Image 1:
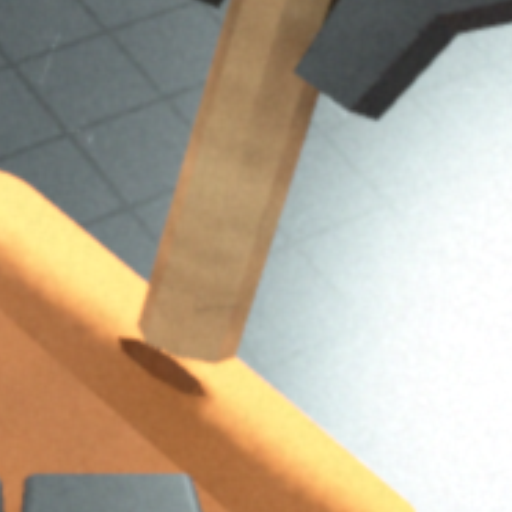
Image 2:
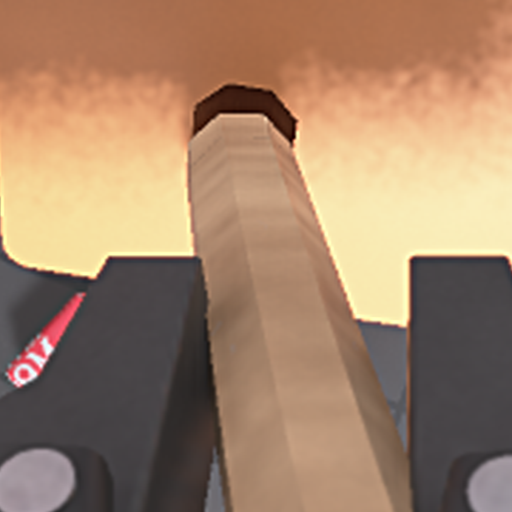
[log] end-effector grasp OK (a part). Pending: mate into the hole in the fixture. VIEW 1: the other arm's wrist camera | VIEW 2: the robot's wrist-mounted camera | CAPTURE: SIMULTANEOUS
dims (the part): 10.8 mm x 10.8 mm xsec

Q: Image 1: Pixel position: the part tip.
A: (185, 341)

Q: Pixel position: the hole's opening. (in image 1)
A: (162, 366)

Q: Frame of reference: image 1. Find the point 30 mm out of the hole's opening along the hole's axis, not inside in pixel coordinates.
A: (313, 135)

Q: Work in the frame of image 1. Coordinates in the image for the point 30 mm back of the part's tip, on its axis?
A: (265, 78)

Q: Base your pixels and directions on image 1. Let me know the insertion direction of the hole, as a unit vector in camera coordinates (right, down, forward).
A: [-0.53, 0.78, 0.33]

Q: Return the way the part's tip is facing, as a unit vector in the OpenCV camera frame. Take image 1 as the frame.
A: [-0.27, 0.86, 0.43]

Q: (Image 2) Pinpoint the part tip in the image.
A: (238, 162)

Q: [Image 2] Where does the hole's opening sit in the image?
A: (243, 131)

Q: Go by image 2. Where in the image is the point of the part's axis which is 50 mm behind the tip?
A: (316, 492)

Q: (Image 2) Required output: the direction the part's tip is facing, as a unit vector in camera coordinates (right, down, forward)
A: [-0.24, -0.50, 0.83]

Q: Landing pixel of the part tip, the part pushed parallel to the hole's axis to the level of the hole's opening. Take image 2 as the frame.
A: (242, 144)

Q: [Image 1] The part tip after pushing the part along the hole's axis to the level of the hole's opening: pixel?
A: (169, 366)

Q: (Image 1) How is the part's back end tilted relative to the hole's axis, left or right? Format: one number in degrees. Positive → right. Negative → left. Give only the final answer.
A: -16

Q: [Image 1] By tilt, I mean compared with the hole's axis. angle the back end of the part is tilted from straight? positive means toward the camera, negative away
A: +6°

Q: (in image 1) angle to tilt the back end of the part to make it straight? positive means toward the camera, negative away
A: -6°

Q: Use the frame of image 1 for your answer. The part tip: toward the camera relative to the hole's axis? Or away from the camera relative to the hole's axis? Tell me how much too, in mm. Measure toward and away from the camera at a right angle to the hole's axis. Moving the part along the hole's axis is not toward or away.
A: Away, 2 mm

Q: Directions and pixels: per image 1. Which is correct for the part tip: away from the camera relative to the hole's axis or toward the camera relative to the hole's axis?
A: Away
